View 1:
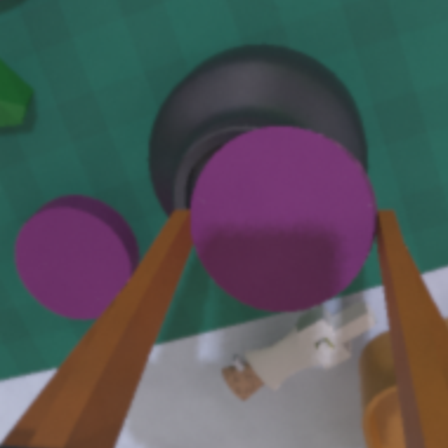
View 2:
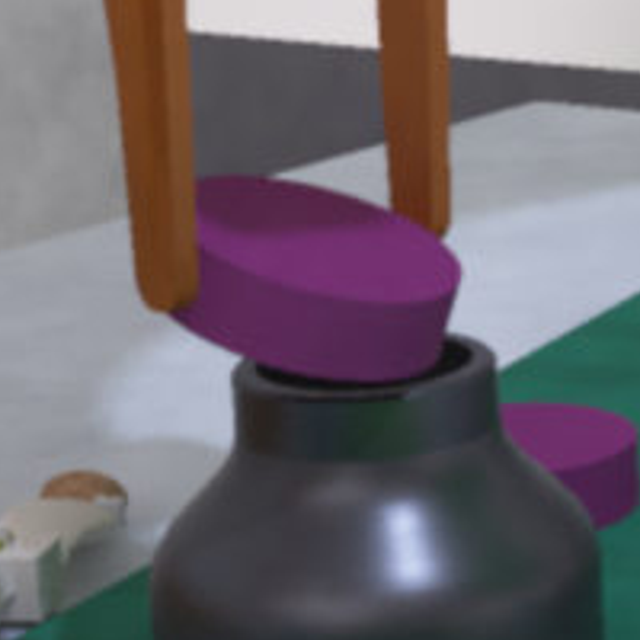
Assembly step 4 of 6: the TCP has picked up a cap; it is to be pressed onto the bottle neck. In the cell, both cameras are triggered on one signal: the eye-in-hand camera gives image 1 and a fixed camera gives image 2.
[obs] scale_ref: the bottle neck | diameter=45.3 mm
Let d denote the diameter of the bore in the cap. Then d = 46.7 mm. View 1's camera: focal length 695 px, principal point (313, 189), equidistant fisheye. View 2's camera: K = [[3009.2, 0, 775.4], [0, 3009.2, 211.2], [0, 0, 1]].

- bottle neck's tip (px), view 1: (245, 199)
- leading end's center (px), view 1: (289, 215)
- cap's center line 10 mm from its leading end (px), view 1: (282, 219)
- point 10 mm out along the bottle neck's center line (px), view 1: (241, 212)
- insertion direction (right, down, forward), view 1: [0.02, -0.35, 0.94]
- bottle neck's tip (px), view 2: (364, 360)
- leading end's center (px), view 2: (295, 313)
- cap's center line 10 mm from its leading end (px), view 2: (310, 259)
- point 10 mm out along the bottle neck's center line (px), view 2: (360, 304)
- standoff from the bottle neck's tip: 11.2 mm
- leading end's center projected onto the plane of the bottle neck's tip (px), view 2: (299, 378)
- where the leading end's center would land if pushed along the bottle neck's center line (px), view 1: (291, 201)
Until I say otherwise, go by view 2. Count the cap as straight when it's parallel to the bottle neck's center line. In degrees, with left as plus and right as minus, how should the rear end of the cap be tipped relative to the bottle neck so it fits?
+18°
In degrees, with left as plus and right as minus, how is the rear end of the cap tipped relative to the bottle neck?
-18°
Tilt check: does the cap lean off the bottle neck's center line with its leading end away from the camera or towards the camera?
away
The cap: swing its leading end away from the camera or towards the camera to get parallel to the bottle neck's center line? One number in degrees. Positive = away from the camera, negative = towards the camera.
-8
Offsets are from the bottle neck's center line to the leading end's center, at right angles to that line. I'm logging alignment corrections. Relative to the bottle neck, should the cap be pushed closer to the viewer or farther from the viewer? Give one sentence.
It should be pushed farther from the viewer.
